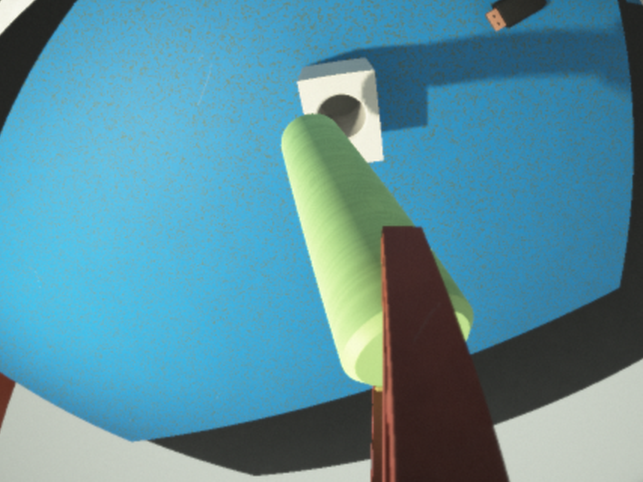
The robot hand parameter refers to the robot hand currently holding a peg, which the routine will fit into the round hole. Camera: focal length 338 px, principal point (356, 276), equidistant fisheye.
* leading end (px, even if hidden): (311, 141)
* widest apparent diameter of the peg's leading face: 52 px
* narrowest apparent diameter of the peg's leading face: 47 px
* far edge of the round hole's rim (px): (341, 139)
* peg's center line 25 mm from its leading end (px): (321, 161)
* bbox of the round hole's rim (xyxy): [317, 94, 366, 139]
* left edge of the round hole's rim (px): (317, 118)
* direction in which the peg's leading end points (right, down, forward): [-0.27, -0.66, 0.70]
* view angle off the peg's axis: 21 degrees
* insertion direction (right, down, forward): [-0.08, -0.72, 0.69]
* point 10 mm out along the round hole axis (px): (342, 123)
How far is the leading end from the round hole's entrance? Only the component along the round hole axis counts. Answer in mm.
Unclear from this far: probably 37 to 59 mm. A closer look would settle it.
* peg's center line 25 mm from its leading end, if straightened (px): (309, 165)
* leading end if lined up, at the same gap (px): (345, 146)
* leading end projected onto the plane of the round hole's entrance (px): (313, 112)
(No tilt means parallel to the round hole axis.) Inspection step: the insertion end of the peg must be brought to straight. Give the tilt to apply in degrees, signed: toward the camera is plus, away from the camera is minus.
3°
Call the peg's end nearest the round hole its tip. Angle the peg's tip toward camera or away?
toward
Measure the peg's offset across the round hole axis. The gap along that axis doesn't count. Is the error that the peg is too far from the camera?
No
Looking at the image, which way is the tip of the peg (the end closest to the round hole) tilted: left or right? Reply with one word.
left
